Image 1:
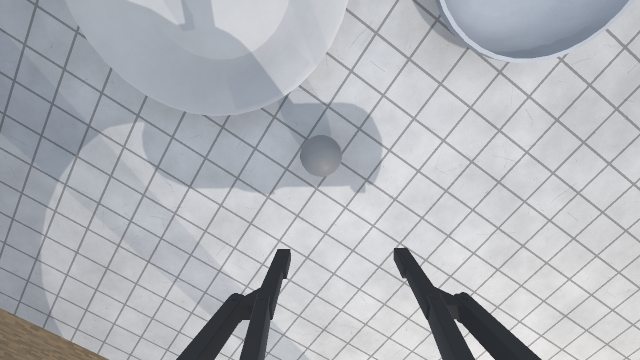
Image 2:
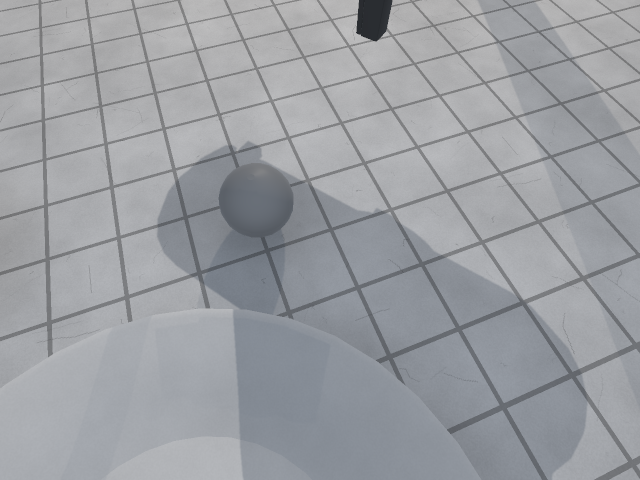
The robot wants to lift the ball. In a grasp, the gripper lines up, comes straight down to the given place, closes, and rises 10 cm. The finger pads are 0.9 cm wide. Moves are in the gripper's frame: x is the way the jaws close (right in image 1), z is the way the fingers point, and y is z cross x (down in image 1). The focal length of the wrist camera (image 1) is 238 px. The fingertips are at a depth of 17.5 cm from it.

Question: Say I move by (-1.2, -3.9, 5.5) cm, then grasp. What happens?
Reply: It slips out as the fingers close.

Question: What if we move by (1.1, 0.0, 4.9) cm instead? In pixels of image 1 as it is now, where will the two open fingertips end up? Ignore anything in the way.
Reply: (309, 224) and (390, 223)

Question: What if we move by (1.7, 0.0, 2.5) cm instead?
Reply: (315, 237) and (406, 236)

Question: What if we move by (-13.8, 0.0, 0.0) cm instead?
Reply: (109, 255) and (207, 254)
